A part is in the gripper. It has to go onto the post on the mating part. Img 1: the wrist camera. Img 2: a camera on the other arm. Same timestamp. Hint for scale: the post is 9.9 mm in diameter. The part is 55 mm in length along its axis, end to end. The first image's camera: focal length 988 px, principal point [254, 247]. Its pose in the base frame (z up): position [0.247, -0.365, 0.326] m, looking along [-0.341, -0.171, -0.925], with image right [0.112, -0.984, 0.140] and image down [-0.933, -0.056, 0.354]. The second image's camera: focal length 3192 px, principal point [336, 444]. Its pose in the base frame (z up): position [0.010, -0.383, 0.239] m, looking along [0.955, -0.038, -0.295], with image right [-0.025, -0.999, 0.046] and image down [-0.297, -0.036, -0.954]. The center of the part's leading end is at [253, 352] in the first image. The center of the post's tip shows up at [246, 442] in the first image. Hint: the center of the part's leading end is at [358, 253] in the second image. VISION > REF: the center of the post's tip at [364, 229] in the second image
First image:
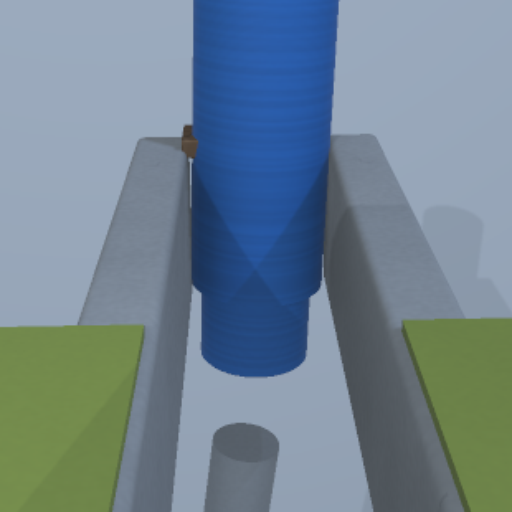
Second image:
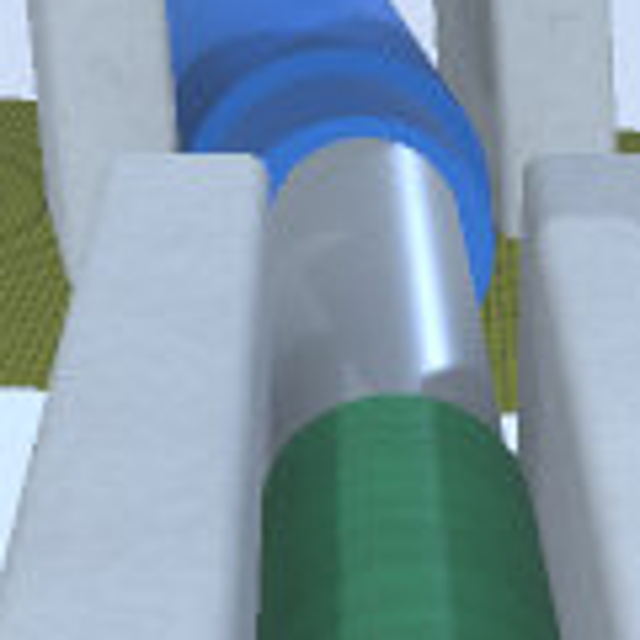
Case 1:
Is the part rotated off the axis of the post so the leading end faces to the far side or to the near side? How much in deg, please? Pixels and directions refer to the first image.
near side, 1.1 degrees
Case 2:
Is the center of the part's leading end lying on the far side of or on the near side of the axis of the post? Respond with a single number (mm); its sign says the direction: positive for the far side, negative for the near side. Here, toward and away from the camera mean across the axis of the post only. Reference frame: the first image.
5
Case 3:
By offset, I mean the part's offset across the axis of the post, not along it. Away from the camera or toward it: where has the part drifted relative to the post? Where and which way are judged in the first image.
Away from it
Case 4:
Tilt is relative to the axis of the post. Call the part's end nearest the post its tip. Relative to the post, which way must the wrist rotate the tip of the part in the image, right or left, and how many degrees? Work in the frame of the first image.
Left, 5.2 degrees
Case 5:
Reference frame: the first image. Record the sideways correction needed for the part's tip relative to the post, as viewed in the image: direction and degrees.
Left, 5.2°
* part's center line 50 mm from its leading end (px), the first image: [265, 5]
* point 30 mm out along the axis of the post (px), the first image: [272, 257]
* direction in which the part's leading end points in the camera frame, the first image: [-0.03, 0.93, 0.38]
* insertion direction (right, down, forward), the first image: [-0.12, 0.91, 0.40]
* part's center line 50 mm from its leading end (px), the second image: [276, 67]
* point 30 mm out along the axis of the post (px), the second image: [348, 87]
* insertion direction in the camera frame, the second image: [0.02, 0.35, -0.94]
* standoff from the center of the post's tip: 12 mm
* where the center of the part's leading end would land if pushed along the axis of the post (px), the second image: [365, 322]
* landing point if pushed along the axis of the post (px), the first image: [244, 422]
